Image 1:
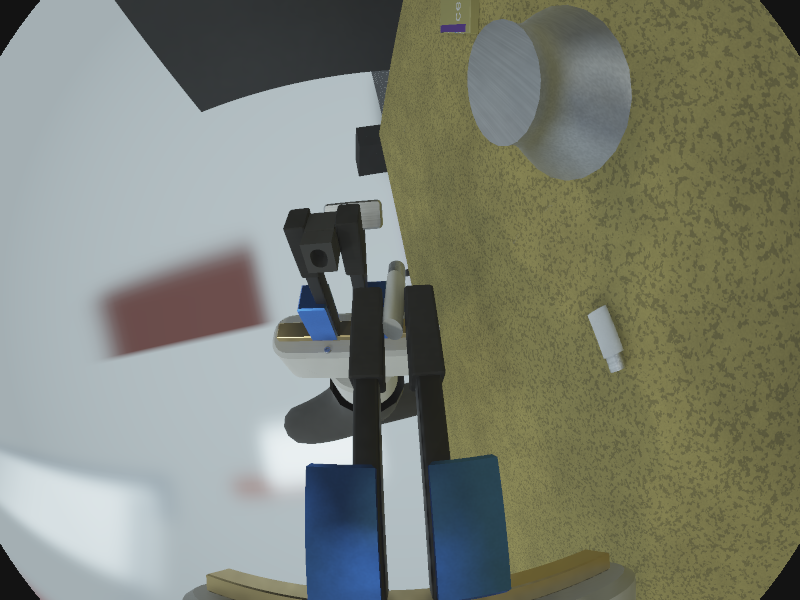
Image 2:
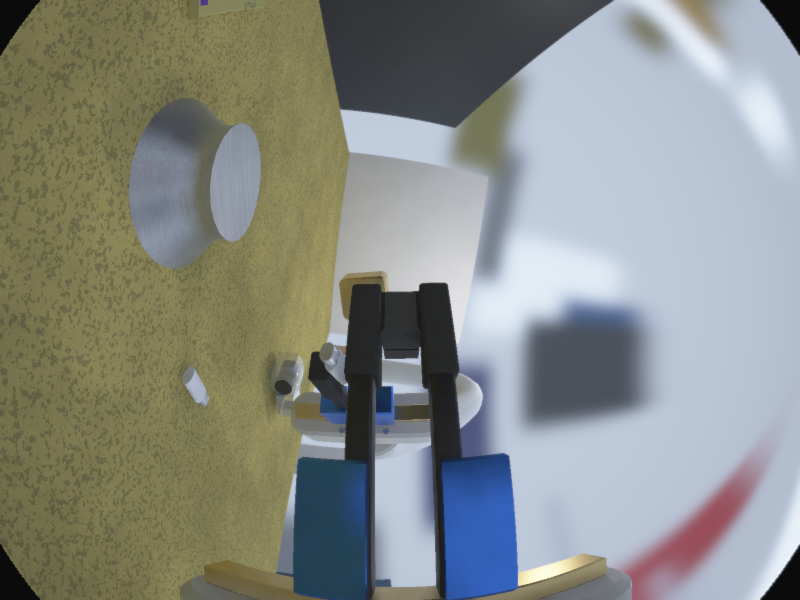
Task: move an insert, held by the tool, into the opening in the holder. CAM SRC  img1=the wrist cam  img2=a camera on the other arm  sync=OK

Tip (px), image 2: [326, 351]
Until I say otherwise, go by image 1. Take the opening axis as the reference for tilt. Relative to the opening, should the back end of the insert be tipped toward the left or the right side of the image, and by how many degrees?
Toward the right side, 6 degrees
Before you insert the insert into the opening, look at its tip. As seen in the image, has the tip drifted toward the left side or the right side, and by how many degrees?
The right side, 6 degrees
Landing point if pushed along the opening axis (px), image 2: [322, 345]
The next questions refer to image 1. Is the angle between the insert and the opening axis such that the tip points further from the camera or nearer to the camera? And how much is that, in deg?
Nearer, 1 deg
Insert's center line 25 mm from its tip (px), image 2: [343, 370]
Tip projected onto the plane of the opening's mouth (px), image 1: [396, 257]
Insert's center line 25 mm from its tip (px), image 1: [393, 320]
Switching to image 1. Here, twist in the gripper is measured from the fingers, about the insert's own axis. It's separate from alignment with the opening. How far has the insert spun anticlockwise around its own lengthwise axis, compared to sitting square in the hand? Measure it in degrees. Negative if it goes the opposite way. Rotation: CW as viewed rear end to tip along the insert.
8
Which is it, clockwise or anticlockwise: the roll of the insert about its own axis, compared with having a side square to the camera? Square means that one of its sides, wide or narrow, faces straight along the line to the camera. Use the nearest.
Anticlockwise
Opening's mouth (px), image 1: [319, 258]
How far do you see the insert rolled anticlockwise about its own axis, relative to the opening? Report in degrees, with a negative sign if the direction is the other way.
8
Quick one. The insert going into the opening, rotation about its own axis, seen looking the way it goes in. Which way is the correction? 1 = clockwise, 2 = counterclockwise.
1
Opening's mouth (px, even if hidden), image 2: [401, 340]
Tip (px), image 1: [397, 268]
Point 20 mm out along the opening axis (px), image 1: [311, 295]
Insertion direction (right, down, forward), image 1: [-0.05, -0.77, 0.64]
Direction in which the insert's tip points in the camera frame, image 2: [-0.11, -0.54, -0.83]
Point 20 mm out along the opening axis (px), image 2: [401, 358]
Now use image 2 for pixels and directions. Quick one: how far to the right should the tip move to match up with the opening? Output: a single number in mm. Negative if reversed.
30.6
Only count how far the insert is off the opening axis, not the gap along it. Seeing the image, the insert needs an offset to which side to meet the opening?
The right
